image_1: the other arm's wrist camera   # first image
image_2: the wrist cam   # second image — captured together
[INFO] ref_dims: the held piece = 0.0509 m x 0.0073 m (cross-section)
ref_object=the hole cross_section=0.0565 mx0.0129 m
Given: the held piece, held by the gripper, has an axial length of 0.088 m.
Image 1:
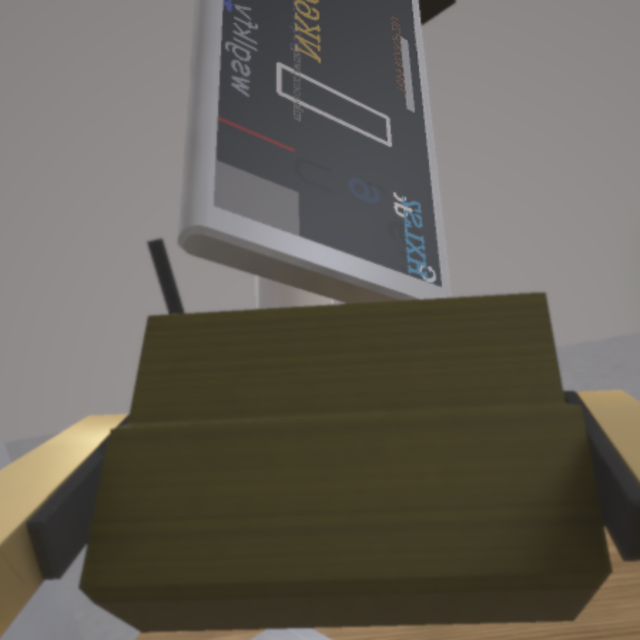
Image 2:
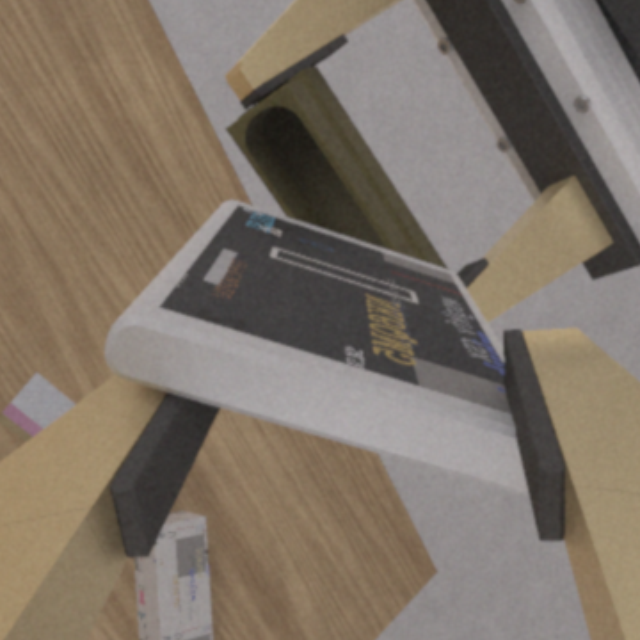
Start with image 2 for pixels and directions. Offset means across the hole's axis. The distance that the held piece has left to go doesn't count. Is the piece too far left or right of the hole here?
right
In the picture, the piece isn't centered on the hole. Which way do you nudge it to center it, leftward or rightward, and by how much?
Leftward, 1.7 mm
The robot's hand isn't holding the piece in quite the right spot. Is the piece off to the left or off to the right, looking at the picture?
It's off to the right.
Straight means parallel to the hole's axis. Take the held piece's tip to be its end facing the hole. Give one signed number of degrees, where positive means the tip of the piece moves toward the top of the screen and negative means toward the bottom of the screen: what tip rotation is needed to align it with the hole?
3
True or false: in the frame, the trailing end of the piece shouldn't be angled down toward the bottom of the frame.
False
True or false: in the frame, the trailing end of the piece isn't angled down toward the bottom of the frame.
True
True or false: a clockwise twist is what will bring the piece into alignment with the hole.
True
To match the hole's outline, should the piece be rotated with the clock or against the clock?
with
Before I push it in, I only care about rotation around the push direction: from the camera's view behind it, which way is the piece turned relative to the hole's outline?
Counterclockwise
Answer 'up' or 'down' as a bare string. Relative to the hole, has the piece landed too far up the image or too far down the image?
down
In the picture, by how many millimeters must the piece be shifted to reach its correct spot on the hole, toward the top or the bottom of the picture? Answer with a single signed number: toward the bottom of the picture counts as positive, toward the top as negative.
-2.8 mm
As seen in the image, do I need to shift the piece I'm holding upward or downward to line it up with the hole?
upward
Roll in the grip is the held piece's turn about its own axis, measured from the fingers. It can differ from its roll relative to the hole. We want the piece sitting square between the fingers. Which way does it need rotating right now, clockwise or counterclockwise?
It needs rotating counterclockwise, by 23°.
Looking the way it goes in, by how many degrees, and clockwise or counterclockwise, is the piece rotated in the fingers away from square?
It's rotated 23° clockwise away from square.
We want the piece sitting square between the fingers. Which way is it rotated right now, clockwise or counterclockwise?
Right now it's rotated clockwise, by 23°.
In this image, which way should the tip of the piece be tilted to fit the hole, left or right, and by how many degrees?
Right, 7 degrees
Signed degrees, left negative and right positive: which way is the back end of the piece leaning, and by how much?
+7°
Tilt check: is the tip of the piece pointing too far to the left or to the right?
left
